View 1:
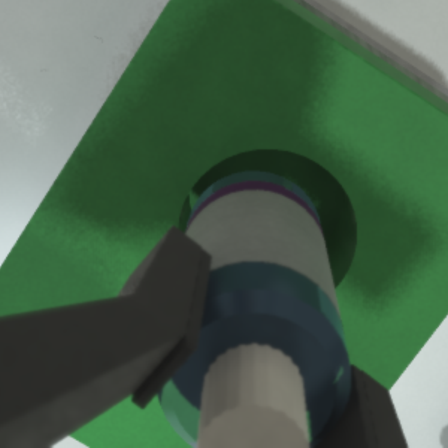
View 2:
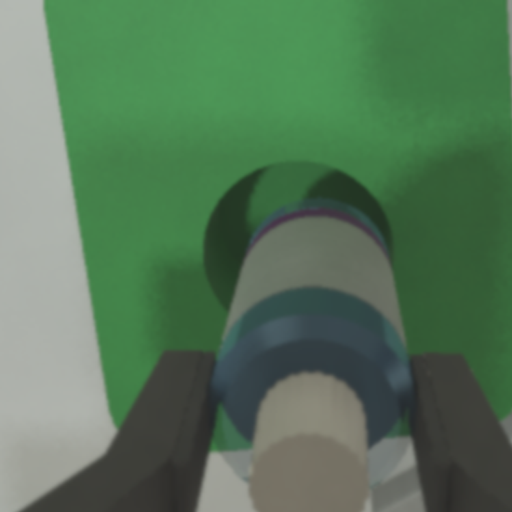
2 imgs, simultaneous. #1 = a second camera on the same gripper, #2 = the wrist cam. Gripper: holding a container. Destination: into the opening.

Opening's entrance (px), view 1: (267, 235)
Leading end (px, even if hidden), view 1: (254, 231)
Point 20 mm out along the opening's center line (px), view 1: (268, 283)
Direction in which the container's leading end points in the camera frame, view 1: [-0.01, -0.21, 0.98]
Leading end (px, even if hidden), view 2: (317, 262)
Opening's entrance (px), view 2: (298, 253)
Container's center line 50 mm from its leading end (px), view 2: (311, 425)
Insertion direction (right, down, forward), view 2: [0.01, -0.20, 0.98]
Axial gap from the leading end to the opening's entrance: 4 mm
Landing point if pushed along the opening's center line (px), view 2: (317, 255)
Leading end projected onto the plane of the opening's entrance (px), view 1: (254, 223)
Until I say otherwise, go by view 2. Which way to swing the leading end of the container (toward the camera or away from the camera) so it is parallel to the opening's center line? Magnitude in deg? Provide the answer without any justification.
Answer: 0°
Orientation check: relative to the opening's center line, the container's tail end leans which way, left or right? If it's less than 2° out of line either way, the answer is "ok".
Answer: ok
